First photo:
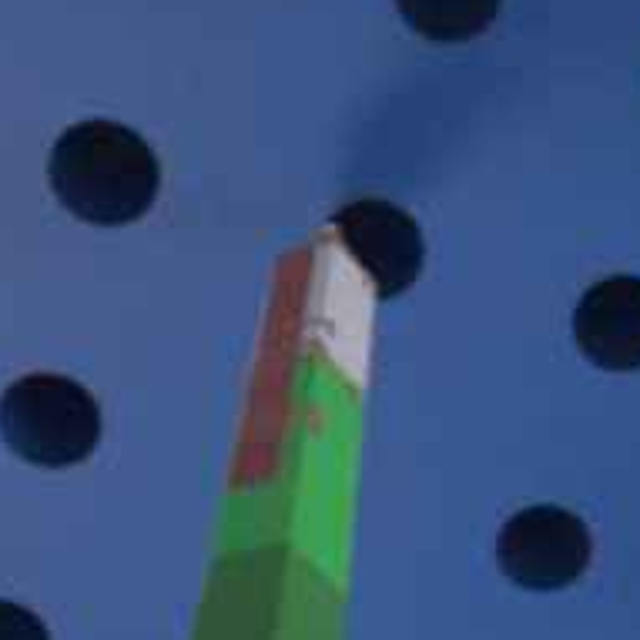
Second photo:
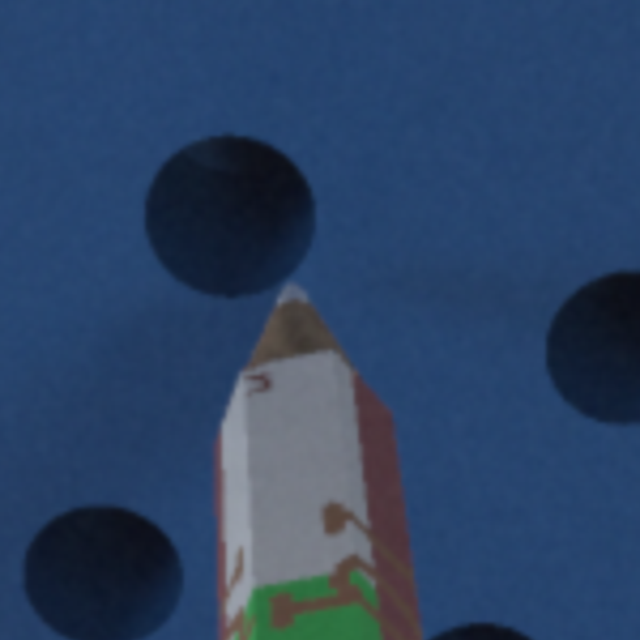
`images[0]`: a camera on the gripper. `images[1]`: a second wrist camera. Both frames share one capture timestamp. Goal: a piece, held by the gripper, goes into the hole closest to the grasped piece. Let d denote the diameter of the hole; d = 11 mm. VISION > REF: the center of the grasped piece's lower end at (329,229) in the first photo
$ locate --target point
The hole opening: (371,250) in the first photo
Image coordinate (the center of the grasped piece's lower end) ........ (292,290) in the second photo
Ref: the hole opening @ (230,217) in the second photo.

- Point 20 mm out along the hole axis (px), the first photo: (373,316)
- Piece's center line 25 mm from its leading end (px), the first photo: (316,313)
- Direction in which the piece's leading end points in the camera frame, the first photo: [-0.06, -0.50, 0.86]
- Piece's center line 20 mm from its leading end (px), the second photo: (303,428)
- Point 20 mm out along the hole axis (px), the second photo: (222,347)
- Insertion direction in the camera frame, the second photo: [0.00, -0.55, 0.84]
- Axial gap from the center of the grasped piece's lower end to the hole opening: 3.4 mm
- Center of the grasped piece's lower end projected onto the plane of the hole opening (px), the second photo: (292,269)
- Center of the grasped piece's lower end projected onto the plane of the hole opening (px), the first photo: (330,218)
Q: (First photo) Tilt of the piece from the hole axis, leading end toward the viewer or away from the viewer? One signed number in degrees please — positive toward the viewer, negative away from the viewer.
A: 0
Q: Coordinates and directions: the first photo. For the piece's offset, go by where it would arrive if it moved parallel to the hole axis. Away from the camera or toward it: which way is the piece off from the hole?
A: toward
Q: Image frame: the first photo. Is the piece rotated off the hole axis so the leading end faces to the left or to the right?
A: Right
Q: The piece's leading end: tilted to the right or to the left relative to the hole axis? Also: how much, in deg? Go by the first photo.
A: 2 degrees right
